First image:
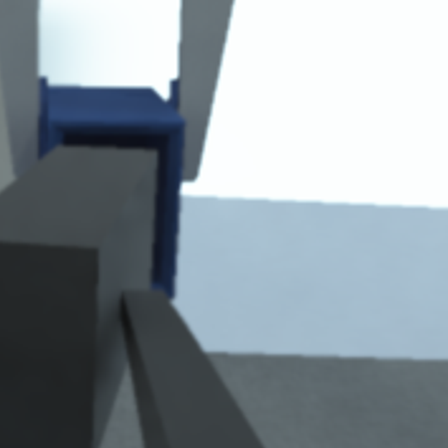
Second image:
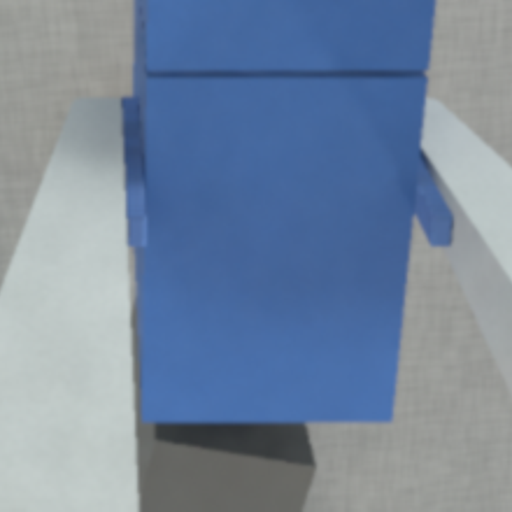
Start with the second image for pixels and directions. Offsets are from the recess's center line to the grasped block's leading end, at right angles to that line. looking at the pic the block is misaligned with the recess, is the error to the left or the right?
to the left
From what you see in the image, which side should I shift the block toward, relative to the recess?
The right
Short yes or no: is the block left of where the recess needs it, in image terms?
Yes
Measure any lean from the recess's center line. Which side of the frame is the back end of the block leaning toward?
Left
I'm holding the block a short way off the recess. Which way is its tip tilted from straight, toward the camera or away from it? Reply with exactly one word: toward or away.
away
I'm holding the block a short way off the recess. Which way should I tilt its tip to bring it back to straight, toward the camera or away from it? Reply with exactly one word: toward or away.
toward
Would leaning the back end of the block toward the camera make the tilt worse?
Yes
